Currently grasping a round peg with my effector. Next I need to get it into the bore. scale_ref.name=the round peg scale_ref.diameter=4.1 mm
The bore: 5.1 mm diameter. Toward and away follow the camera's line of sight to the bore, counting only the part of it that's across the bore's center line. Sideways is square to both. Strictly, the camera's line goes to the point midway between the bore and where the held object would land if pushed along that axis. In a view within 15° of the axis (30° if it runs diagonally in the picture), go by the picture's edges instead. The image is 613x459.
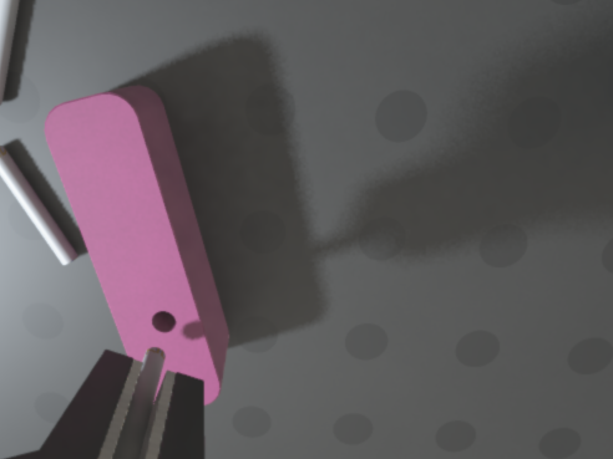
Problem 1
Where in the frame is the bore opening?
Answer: (163, 321)

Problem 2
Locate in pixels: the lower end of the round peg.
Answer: (155, 355)

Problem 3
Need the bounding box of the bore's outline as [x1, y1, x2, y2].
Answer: [151, 311, 176, 332]

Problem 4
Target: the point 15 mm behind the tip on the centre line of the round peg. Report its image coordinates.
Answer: (141, 403)

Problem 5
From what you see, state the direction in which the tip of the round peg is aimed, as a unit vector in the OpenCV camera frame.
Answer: [0.00, -0.36, 0.93]

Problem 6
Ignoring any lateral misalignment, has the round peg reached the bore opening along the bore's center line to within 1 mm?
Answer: no

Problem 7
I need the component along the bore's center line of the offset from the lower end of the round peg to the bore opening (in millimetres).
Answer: 5.5

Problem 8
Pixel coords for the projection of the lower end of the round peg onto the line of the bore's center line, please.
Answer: (158, 335)

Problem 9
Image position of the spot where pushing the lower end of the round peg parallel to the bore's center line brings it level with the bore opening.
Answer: (161, 340)

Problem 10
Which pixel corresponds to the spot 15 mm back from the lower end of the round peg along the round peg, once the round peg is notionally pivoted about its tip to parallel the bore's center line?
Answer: (136, 403)

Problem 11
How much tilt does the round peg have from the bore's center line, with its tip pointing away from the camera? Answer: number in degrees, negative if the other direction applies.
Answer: 2

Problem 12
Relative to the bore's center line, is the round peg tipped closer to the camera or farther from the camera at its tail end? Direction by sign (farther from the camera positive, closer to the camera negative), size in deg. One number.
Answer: -2

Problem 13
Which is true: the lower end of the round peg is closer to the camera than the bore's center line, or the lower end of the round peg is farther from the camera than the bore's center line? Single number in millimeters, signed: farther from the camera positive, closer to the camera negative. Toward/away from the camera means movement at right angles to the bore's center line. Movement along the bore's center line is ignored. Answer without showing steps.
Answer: 4.5

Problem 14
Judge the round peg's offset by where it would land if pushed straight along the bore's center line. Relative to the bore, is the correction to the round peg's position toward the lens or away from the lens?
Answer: Toward the lens
